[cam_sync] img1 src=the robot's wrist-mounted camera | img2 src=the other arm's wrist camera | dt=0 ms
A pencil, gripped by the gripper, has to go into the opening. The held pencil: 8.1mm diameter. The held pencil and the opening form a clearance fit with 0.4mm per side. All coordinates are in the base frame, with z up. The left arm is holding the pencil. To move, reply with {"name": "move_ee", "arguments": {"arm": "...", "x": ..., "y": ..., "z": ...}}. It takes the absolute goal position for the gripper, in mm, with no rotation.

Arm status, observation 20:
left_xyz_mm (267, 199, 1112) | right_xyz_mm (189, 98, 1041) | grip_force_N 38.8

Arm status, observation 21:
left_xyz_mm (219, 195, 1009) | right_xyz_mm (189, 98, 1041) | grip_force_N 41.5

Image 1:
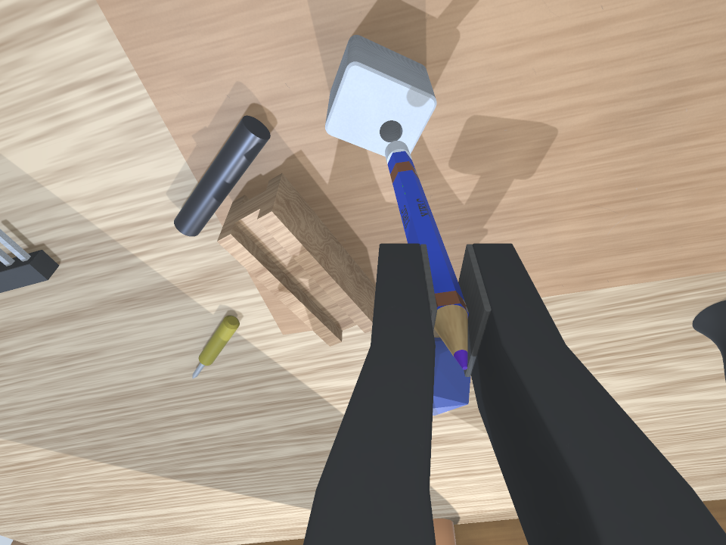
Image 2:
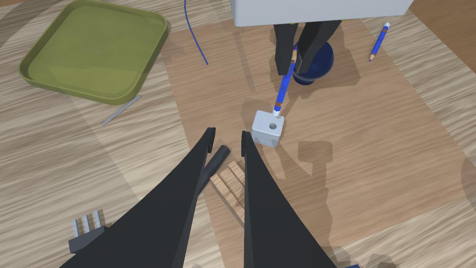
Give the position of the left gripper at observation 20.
(267, 199, 1112)
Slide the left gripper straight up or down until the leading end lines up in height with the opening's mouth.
{"name": "move_ee", "arguments": {"arm": "left", "x": 219, "y": 195, "z": 986}}
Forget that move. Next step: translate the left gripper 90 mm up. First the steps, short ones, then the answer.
Now at (219, 195, 1009)
Move by (0, 0, 90)
x: 219 + 0 = 219
y: 195 + 0 = 195
z: 1009 + 90 = 1099
Answer: {"name": "move_ee", "arguments": {"arm": "left", "x": 219, "y": 195, "z": 1099}}
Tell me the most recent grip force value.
41.5 N
